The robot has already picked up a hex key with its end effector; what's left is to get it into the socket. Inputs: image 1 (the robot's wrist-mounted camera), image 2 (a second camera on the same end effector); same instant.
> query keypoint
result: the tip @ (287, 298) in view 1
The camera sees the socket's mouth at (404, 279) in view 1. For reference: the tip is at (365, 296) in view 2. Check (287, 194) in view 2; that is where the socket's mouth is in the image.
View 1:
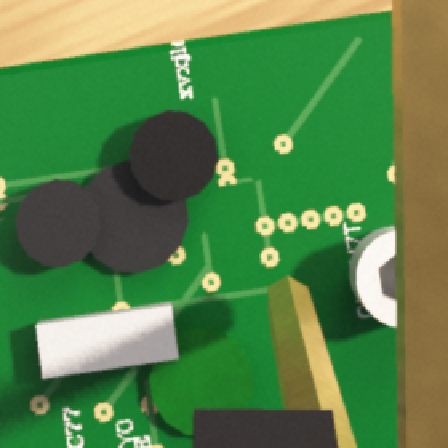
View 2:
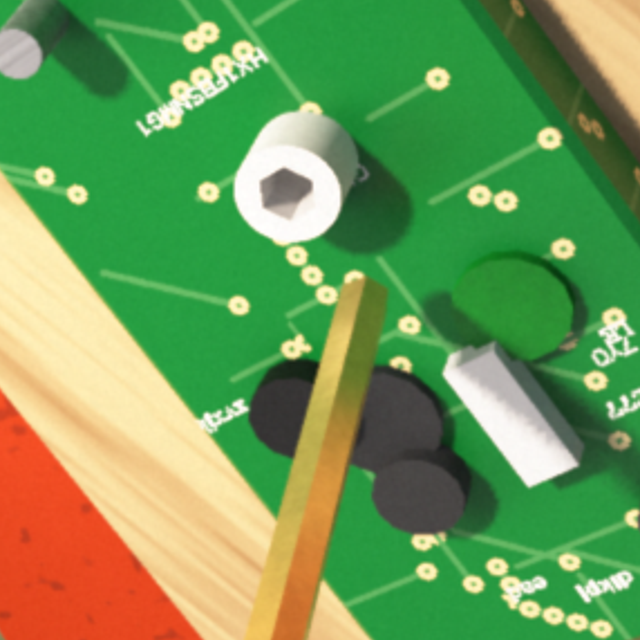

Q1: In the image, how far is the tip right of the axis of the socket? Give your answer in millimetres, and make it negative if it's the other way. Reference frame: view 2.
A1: 6.7
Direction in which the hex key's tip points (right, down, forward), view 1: [0.05, 0.09, 1.00]
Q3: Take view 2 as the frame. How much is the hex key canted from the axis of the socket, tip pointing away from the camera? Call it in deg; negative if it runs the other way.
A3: 3
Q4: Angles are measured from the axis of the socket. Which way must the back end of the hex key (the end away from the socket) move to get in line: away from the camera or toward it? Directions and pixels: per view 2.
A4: Away from the camera
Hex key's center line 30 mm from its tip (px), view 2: (289, 587)
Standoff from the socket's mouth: 0.3 mm
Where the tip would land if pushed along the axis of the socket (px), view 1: (287, 298)
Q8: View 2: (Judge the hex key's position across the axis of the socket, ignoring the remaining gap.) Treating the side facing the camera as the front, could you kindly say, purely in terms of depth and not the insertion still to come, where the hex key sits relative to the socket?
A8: Behind it
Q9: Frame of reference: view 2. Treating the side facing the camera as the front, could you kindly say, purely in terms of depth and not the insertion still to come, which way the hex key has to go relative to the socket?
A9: Toward the front
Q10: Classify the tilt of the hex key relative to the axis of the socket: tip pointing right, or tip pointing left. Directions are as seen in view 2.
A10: Left
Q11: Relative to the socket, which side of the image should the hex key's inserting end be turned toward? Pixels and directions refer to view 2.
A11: Right
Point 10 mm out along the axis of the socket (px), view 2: (243, 276)
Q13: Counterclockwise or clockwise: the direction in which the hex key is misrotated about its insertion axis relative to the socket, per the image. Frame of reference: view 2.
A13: clockwise
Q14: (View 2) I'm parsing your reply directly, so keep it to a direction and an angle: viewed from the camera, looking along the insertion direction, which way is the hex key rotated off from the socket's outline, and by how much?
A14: clockwise 8°
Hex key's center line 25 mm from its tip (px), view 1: (310, 396)
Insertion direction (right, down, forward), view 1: [0.03, 0.18, 0.98]
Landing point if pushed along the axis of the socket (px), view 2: (366, 294)
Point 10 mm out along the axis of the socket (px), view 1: (426, 294)
